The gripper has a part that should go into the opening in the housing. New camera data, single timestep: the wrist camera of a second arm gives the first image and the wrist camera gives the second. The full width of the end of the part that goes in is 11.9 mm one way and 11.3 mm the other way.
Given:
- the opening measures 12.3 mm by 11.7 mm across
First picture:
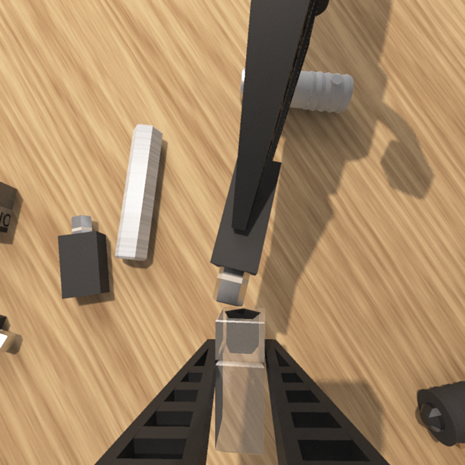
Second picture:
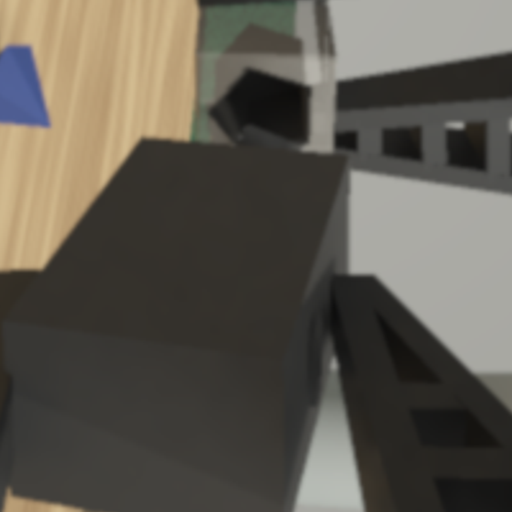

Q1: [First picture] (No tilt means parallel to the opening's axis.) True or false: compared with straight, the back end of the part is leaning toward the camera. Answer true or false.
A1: false
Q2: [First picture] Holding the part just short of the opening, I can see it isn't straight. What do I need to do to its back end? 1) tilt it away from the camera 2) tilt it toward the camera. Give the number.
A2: 2
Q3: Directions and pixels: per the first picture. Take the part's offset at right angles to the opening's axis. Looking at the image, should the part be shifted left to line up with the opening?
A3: No
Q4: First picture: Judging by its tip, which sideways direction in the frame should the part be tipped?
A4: Right
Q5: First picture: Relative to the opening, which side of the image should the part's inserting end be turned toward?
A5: Right
